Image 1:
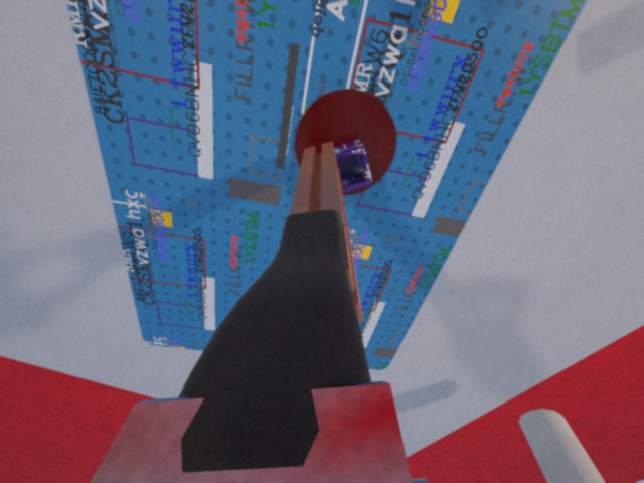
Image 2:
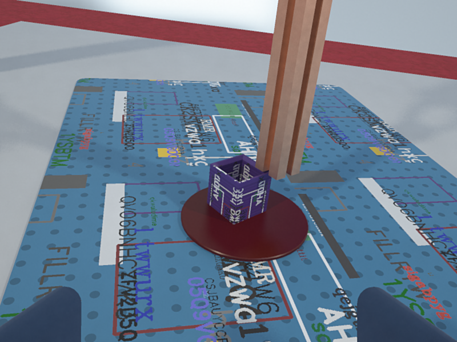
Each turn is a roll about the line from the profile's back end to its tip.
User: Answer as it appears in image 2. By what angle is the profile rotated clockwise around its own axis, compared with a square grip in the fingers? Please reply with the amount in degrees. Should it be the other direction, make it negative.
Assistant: -6

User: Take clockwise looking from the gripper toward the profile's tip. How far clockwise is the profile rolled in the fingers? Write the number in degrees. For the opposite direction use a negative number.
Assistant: -6

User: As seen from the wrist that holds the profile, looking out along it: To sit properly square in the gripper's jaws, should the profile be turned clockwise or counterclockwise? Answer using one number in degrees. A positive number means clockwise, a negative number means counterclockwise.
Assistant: 6

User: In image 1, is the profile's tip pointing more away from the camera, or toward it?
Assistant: away
